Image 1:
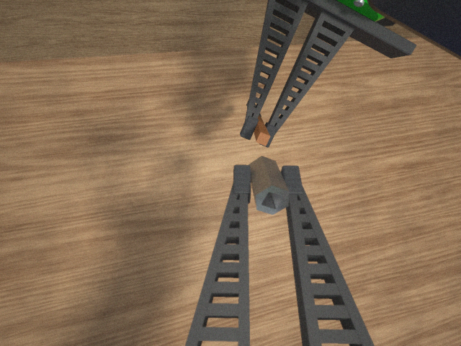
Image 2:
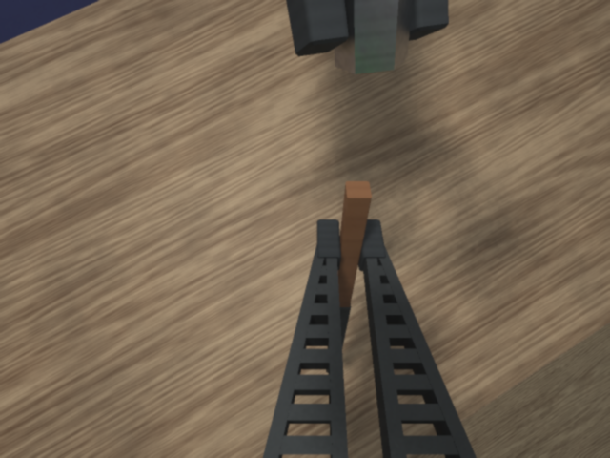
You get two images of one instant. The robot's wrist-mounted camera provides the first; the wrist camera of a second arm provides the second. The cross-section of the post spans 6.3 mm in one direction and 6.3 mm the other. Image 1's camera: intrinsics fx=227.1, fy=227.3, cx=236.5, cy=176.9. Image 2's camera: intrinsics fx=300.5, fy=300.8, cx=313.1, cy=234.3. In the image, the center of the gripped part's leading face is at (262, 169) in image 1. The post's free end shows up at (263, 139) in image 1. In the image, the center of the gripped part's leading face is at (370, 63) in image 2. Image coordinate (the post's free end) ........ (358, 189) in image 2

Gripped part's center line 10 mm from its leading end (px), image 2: (371, 3)
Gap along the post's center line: 27.7 mm
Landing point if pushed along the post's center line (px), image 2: (356, 171)
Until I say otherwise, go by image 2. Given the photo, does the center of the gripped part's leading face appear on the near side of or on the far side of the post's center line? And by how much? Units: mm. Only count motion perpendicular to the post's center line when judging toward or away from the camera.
Far side, 7.1 mm
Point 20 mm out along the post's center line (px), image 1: (267, 150)
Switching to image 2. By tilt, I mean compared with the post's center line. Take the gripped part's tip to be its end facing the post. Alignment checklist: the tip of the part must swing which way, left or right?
left
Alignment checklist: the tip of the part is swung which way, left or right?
right
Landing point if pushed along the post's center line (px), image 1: (257, 150)
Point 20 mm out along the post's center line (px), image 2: (369, 117)
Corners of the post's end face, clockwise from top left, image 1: (260, 132), (270, 136), (265, 146), (255, 142)
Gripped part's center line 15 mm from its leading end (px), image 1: (268, 187)
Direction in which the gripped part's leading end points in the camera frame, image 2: [0.11, 0.70, 0.70]
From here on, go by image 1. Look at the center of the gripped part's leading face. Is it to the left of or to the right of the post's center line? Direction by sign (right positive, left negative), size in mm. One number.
-4.8
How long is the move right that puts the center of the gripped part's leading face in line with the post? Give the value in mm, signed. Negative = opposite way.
4.8
